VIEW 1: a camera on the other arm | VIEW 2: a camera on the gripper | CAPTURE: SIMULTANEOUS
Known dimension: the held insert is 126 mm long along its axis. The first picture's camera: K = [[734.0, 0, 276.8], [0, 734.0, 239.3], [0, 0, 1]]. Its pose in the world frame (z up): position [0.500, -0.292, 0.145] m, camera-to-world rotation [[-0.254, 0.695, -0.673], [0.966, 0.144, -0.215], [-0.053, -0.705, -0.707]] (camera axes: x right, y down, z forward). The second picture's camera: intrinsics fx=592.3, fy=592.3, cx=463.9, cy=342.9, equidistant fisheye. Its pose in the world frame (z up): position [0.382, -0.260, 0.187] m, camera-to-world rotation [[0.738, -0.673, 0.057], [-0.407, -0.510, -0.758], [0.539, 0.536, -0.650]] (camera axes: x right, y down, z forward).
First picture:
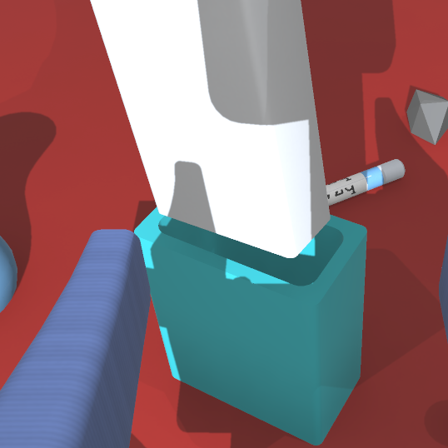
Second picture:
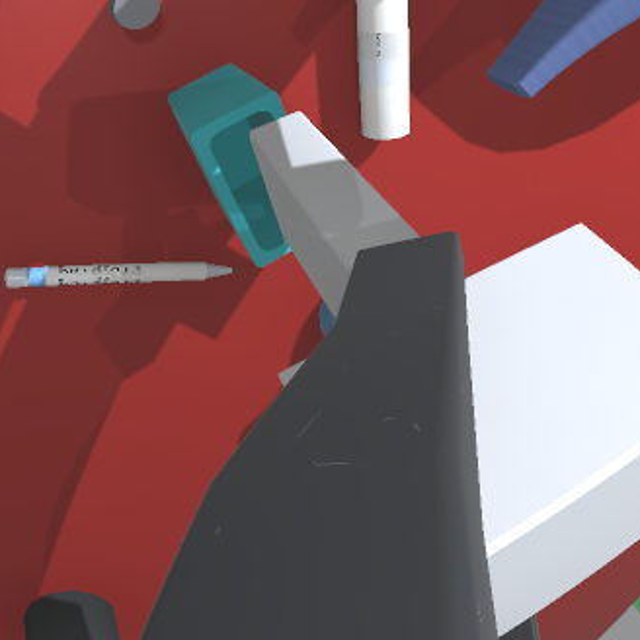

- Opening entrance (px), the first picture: [249, 230]
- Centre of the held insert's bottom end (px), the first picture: [241, 214]
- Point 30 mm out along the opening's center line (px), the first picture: [238, 131]
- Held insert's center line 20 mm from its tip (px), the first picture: [223, 139]
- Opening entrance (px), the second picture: [265, 183]
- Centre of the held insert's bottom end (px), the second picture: [291, 178]
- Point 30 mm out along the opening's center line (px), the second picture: [296, 220]
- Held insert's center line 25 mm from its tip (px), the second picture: [323, 221]
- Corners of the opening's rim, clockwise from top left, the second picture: [205, 139], [269, 105], [318, 224], [263, 255]
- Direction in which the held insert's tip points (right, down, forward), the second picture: [-0.54, -0.63, 0.56]
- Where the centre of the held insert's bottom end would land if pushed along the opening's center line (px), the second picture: [279, 166]
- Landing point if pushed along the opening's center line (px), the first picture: [245, 251]
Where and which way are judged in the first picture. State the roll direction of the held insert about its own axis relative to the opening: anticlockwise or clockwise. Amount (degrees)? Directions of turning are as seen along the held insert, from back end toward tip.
4 deg clockwise
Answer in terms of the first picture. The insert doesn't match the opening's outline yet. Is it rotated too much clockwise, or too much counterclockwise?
It's rotated too much clockwise.
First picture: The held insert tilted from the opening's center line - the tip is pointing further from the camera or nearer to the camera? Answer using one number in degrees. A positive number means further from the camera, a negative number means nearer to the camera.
-6
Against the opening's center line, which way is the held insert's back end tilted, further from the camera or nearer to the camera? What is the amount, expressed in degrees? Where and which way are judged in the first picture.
6 deg further
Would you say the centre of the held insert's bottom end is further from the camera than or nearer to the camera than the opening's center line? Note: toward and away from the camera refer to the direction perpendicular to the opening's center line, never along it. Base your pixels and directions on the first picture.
Nearer
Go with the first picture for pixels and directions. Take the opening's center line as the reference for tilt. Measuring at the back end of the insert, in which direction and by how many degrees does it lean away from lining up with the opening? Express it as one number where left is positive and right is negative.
+5°
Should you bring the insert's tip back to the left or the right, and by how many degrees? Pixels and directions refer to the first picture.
The left, 5°
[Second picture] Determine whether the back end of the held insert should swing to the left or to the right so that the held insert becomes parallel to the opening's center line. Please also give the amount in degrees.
0 deg
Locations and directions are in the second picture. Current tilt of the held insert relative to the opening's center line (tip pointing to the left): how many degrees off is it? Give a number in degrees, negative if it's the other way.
0
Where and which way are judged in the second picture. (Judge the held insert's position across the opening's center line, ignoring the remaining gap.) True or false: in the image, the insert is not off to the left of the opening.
True
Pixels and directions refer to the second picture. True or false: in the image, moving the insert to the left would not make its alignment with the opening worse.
True
